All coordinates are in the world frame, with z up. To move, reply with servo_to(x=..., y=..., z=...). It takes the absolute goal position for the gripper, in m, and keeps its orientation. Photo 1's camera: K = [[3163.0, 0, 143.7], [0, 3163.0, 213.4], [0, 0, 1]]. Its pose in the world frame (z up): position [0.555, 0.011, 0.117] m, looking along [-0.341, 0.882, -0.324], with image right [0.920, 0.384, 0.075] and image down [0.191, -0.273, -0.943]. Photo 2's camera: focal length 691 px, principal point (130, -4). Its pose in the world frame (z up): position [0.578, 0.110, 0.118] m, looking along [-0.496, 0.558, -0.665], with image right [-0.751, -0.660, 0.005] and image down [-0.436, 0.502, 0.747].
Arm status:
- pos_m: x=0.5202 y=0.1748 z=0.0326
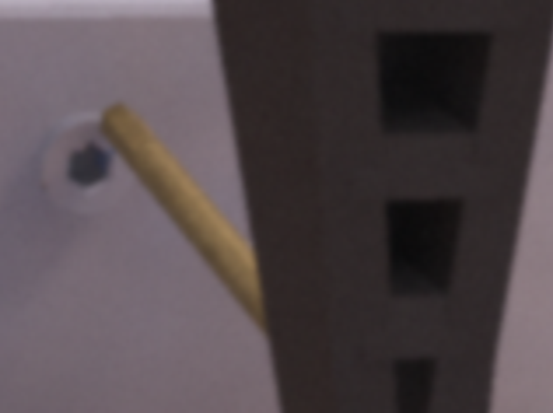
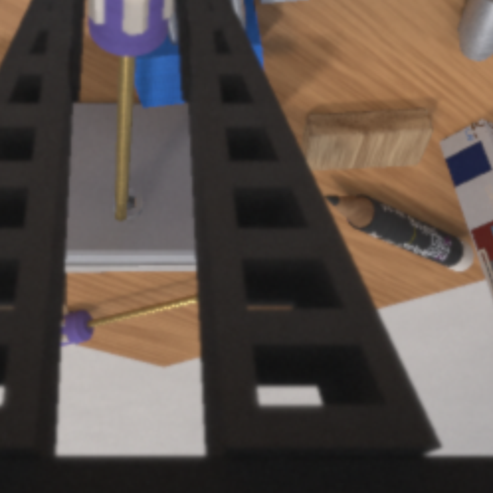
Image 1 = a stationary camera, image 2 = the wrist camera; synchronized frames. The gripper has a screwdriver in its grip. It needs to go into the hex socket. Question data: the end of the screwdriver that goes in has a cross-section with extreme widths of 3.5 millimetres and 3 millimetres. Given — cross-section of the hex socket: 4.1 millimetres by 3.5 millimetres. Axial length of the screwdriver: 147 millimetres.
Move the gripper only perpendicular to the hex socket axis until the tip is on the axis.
servo_to(x=0.5187, y=0.1735, z=0.0284)
